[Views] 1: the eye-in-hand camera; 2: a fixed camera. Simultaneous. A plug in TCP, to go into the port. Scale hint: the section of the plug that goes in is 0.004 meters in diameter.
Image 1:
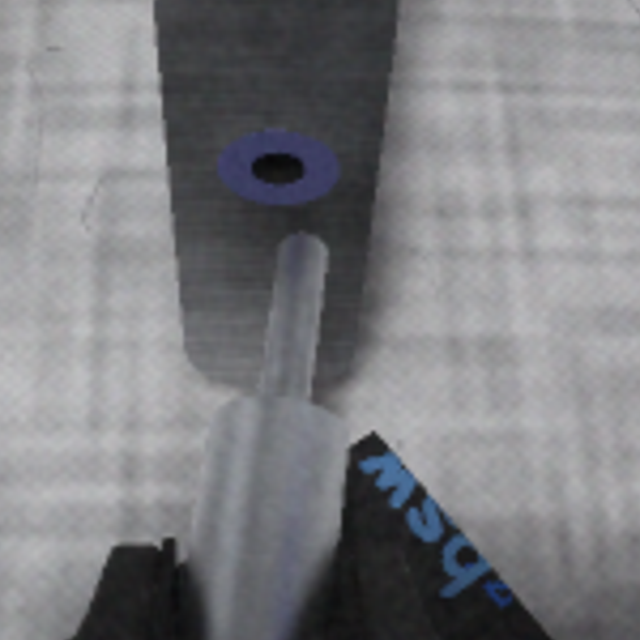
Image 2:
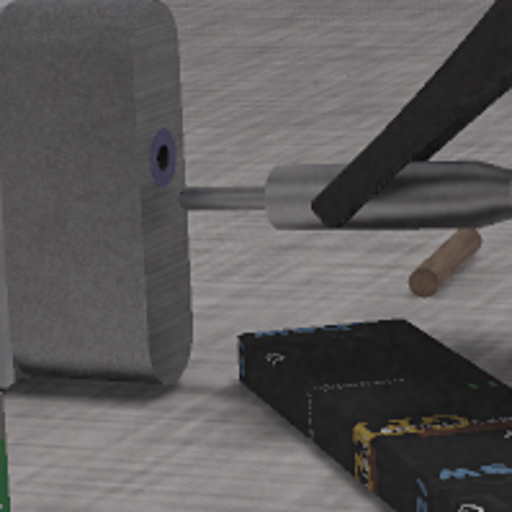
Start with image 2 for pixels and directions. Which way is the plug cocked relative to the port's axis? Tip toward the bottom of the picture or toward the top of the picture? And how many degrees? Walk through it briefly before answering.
Tip at [183, 199]
50 mm back along its center line: [464, 194]
If it were straight, that would be at [476, 209]
The difference has a component of 14.4 px toward the top of the picture
At about 6.43 px/mm, that's 14.4 / 6.43 = 2.2 mm
Its rear end leans asin(2.2 / 50) = 3° that way, so its tip points toward the bottom of the picture
So: 3 degrees down
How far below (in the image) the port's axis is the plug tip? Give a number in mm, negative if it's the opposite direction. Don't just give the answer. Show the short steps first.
Tip at [183, 199], port at [163, 157]
Gap along the axis ≈ 2.1 mm
Pushed straight in, it lands at [171, 198]
Its miss has a component of 40.8 px toward the bottom of the picture
Scale that way ≈ 6.1 px/mm
Offset = 40.8 / 6.1 = 6.7 mm
So: 6.7
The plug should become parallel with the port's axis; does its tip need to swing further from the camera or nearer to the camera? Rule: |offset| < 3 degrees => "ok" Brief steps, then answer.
If it were straight, the plug would be seen about 64° from end-on
It's seen about 59° from end-on
Its rear end leans 64 - 59 = 5° nearer to the camera, so its tip points further from the camera
So: nearer
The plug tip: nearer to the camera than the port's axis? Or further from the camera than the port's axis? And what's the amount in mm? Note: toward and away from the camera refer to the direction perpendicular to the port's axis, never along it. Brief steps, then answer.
Image 2: tip at [183, 199], port at [163, 157]
Image 1: tip at [304, 243], port at [278, 168]
Let g be the gap along the axis, d the offset away from image 2's camera, and s the offset downward in image 2
s ≈ 6.7 mm
In image 2 it looks 3.5 mm out along the axis: 0.9 g + 0.44 d = 3.5
In image 1 it looks 2.4 mm across the axis (right is positive): 0.98 d - 0.18 s = 2.4
Solving: g = 2.1 mm, d = 3.7 mm
So: 3.7 mm further
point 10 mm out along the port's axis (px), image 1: [273, 275]
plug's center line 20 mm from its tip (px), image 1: [275, 455]
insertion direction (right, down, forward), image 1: [0.05, -0.92, 0.38]
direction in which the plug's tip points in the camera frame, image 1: [0.13, -0.89, 0.43]
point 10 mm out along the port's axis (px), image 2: [219, 159]
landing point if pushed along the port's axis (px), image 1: [305, 222]
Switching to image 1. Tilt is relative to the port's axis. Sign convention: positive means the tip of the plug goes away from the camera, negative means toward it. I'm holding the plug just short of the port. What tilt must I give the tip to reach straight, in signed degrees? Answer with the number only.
-3
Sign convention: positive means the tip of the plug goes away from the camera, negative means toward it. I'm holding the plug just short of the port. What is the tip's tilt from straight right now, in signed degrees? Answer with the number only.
3
